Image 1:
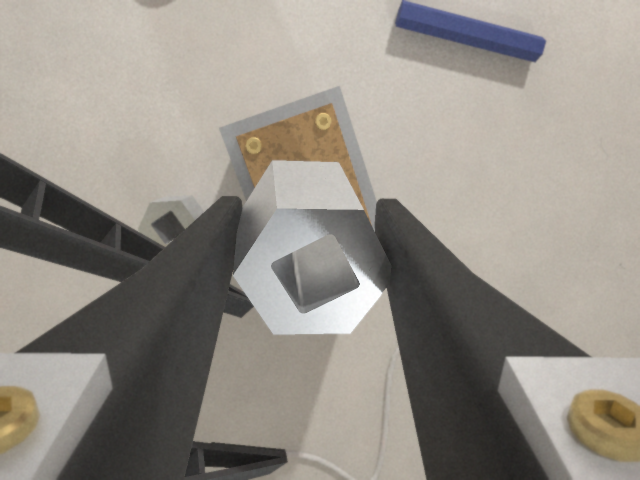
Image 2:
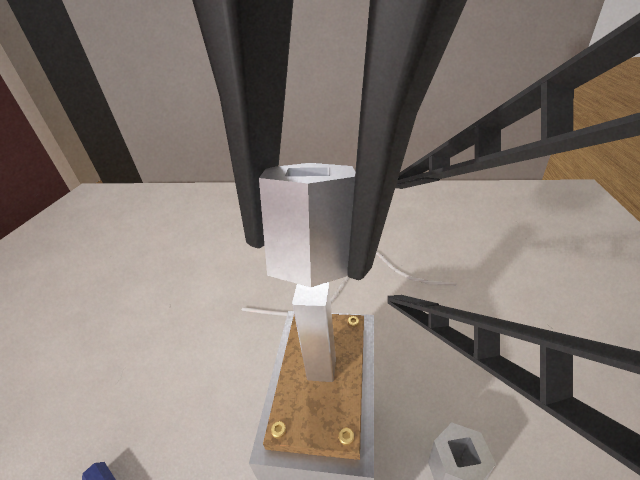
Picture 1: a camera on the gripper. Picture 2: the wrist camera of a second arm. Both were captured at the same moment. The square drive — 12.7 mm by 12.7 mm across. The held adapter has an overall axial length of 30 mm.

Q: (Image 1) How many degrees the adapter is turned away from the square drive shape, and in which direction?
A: 9° counterclockwise
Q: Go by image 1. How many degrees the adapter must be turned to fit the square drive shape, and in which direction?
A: 9° clockwise
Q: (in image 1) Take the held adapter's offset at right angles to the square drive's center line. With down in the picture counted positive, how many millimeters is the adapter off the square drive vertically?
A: -6.2 mm
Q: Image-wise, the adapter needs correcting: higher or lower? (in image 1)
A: Lower
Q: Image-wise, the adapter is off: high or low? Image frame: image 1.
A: High
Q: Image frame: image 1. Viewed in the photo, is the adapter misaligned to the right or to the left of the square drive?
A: Left
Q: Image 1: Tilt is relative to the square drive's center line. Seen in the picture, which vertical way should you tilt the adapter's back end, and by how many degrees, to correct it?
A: Up, 15°
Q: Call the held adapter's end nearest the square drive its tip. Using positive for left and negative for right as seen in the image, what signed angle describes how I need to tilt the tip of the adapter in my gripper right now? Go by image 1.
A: -3°
